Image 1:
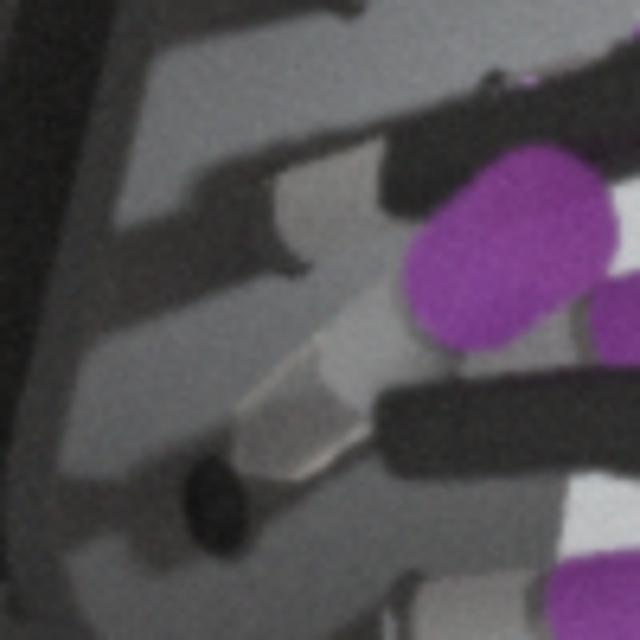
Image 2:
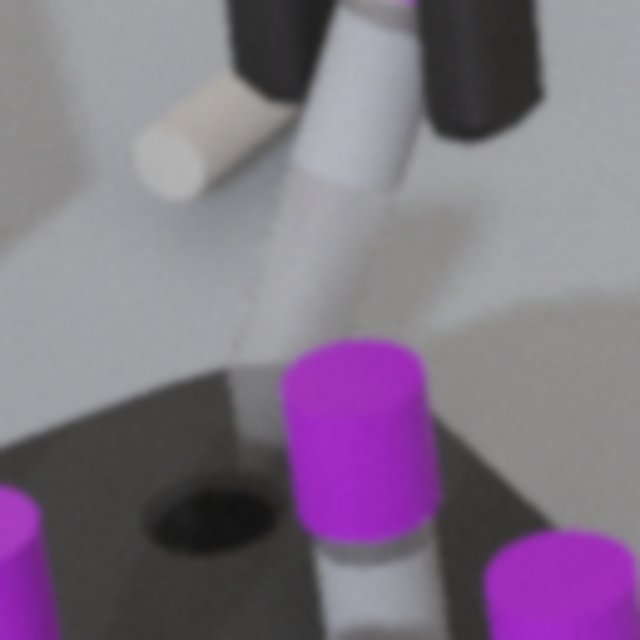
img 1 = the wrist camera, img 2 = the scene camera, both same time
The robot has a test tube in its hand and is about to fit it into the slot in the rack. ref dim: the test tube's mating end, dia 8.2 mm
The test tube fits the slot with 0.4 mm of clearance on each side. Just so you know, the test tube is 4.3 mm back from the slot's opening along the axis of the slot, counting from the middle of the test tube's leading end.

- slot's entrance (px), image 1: (223, 503)
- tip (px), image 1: (244, 460)
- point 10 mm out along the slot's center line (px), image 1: (313, 487)
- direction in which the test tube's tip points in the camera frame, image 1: [-0.24, 0.22, 0.95]
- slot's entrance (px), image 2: (214, 512)
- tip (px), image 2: (254, 464)
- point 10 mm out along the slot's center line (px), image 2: (197, 402)
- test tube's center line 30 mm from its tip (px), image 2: (370, 95)
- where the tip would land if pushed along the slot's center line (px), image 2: (261, 511)
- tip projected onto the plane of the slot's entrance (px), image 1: (206, 468)

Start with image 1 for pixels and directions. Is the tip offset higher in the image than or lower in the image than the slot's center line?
higher

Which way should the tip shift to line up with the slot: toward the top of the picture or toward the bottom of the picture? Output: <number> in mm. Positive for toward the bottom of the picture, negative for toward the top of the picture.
+3

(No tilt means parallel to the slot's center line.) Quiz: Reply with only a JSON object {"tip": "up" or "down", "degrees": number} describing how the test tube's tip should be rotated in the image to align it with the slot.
{"tip": "up", "degrees": 12}

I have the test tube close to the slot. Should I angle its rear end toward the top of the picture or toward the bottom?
Bottom

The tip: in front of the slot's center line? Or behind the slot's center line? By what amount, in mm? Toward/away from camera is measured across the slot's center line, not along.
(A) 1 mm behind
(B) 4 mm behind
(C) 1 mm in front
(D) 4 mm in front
C

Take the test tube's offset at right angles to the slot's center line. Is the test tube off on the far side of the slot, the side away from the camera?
No

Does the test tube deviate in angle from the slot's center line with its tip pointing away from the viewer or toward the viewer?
away

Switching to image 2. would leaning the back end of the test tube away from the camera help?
no
